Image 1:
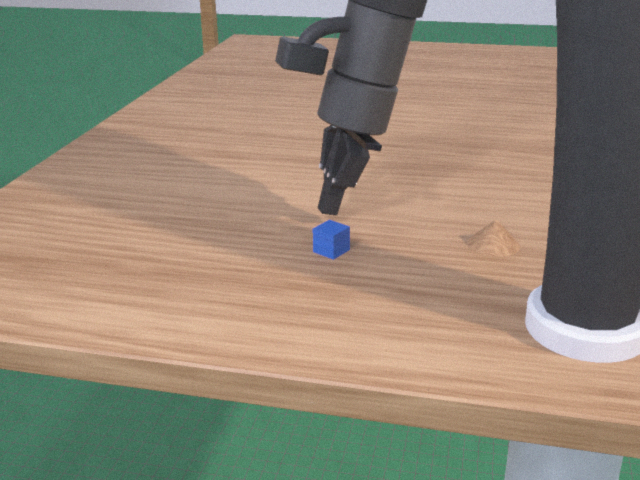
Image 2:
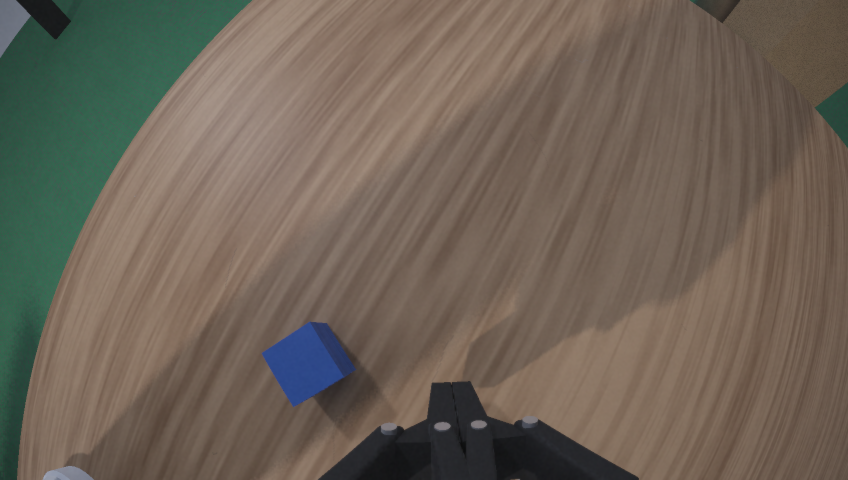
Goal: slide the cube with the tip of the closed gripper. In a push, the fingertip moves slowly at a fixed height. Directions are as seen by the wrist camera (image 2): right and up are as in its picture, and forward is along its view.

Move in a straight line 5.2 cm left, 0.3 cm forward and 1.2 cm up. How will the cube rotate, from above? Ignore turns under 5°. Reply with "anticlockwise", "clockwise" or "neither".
neither

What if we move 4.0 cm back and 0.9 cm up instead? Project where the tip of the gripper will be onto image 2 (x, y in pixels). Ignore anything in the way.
(462, 433)
